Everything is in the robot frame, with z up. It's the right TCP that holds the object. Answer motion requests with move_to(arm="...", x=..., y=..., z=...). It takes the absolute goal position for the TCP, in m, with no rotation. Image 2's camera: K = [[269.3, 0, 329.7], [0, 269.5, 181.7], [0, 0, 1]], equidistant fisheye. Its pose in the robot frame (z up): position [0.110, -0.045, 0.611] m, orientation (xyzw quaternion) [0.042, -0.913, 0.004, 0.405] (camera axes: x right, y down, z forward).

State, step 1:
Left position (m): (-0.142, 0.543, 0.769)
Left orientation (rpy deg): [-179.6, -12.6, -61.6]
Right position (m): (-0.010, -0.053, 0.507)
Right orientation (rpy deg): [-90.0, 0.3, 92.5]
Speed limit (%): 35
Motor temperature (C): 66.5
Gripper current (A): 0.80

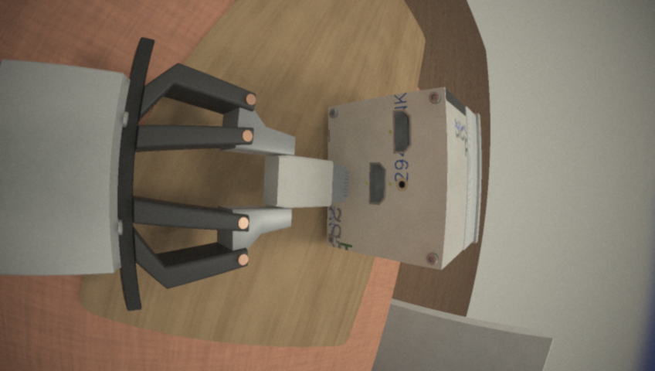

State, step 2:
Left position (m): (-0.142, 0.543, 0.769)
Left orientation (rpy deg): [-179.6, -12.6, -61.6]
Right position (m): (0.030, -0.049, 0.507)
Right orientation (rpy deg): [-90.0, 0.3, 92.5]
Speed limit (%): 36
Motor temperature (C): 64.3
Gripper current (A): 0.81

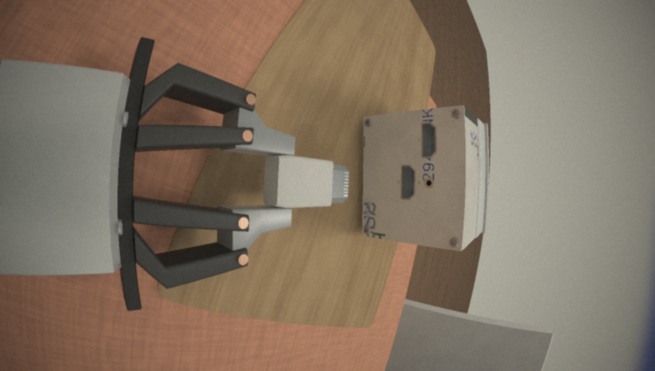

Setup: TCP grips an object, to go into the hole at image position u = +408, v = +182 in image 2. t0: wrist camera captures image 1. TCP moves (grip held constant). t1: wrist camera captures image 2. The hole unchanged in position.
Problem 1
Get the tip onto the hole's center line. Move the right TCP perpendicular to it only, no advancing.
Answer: move_to(arm="right", x=0.030, y=-0.050, z=0.525)
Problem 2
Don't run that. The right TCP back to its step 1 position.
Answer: move_to(arm="right", x=-0.010, y=-0.053, z=0.507)
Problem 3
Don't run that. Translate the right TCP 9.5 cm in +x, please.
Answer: move_to(arm="right", x=0.125, y=-0.049, z=0.507)
